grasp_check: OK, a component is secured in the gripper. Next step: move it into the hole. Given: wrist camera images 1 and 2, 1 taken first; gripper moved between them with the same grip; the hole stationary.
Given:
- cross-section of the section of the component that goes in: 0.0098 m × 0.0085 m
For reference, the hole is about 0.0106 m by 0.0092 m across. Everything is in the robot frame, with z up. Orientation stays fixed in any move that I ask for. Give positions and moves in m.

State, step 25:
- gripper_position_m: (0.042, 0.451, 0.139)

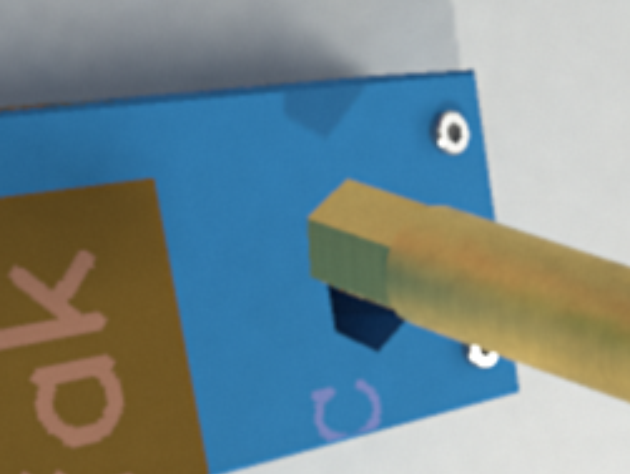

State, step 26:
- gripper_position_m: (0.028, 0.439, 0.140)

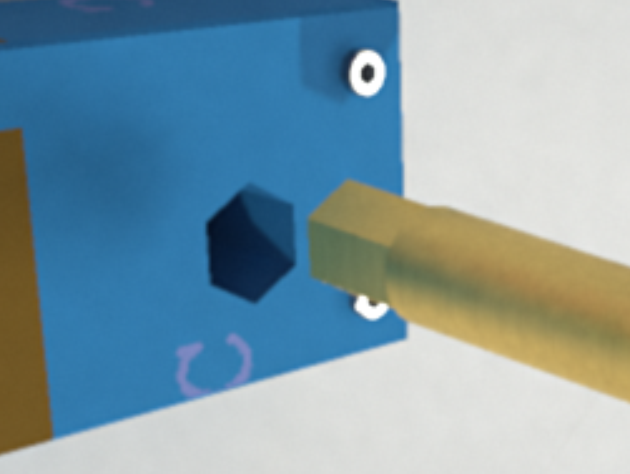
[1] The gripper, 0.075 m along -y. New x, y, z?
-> (0.028, 0.364, 0.140)

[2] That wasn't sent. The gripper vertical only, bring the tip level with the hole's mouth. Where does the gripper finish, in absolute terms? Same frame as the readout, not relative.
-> (0.028, 0.439, 0.129)
